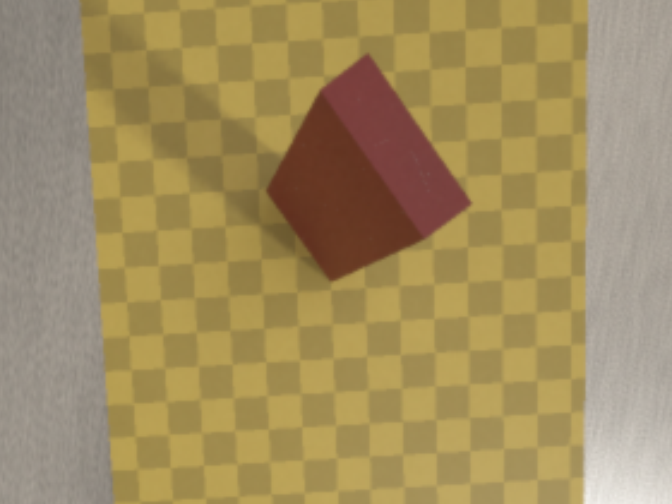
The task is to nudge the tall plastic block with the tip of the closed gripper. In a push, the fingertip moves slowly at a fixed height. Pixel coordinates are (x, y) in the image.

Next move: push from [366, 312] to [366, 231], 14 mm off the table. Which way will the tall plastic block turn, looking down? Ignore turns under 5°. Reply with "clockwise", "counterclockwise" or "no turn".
counterclockwise
